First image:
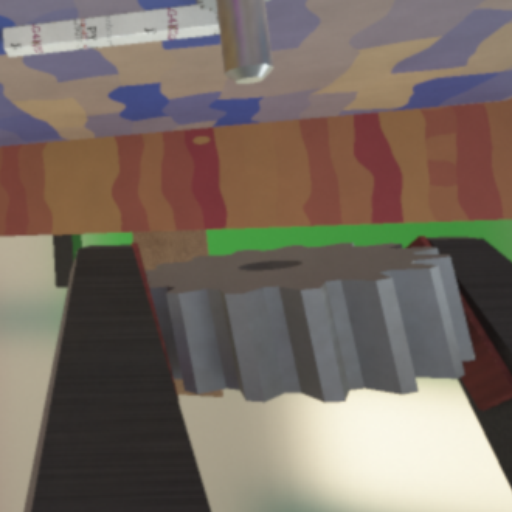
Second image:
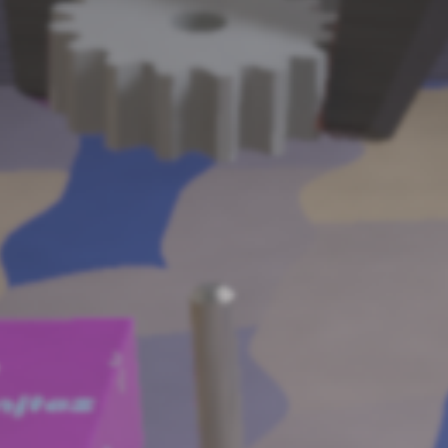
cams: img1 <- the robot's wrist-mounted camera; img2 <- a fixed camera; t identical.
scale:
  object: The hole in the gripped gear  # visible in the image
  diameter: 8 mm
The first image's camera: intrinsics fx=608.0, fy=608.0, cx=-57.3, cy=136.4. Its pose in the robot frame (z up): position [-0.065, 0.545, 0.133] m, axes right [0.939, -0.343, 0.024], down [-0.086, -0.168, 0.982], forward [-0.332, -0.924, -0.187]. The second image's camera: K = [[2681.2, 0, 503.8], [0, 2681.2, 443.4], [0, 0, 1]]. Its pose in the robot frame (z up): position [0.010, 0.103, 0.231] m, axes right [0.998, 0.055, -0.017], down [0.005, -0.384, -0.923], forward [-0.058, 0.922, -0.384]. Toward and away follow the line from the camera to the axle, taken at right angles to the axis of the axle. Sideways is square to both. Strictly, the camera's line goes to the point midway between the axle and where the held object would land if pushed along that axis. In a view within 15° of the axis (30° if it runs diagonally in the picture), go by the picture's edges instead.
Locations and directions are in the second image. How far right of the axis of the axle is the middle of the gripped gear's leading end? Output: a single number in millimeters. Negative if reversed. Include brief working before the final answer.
Leading end at (196, 104), axle at (210, 286)
Gap along the axis ≈ 26.0 mm
Pushed straight on, it lands at (208, 287)
Its miss has a component of 2.8 px left
Scale that way ≈ 7.29 px/mm
Offset = 2.8 / 7.29 = 0.4 mm
Answer: -0.4
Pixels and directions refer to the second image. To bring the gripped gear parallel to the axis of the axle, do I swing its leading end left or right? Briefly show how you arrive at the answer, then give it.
Leading end at (196, 104)
10 mm back along its center line: (197, 34)
If it were straight, that would be at (191, 31)
The difference has a component of 5.6 px right
At about 7.59 px/mm, that's 5.6 / 7.59 = 0.7 mm
Its back end leans asin(0.7 / 10) = 4° that way, so its leading end points left
Answer: right
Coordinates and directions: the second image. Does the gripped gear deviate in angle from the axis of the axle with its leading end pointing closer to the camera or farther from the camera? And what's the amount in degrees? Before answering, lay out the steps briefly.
If it were straight, the gripped gear would be seen about 75° from end-on
It's seen about 68° from end-on
Its back end leans 75 - 68 = 7° closer to the camera, so its leading end points farther from the camera
Answer: farther, 7°
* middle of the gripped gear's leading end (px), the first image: (269, 265)
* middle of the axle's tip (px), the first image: (249, 80)
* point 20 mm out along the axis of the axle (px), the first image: (266, 220)
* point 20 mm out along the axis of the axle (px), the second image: (202, 146)
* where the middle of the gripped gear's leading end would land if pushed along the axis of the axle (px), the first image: (247, 82)
